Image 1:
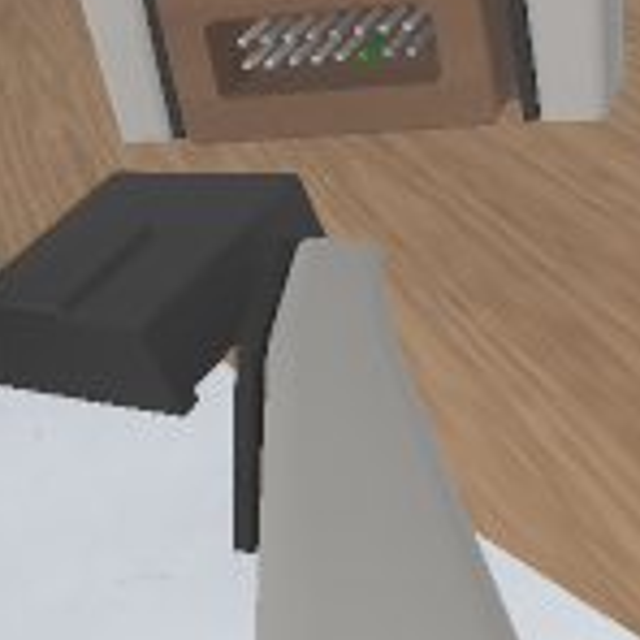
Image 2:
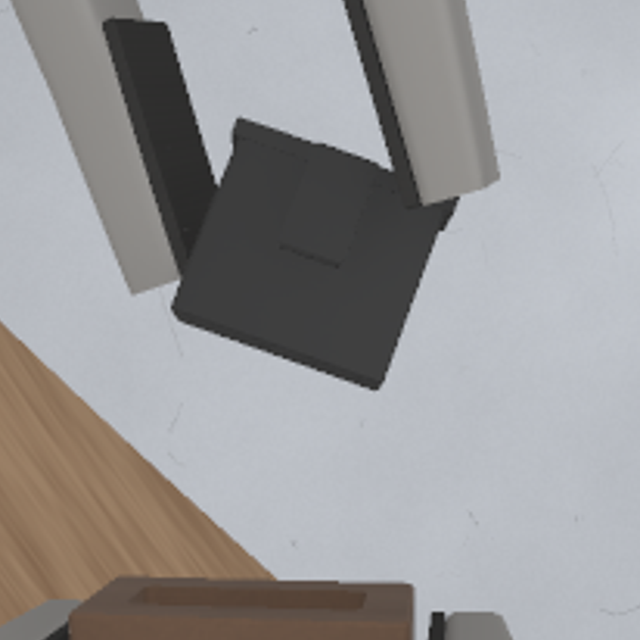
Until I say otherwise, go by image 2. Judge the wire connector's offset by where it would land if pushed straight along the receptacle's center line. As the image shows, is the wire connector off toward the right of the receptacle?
Yes
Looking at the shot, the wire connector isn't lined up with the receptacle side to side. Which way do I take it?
Left
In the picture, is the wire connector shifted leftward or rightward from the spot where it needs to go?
It's shifted rightward.
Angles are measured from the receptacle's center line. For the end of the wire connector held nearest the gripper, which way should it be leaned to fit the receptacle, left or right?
left
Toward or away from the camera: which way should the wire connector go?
Toward the camera
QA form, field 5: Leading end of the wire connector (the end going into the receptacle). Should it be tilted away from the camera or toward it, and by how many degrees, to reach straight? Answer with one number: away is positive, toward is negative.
8°
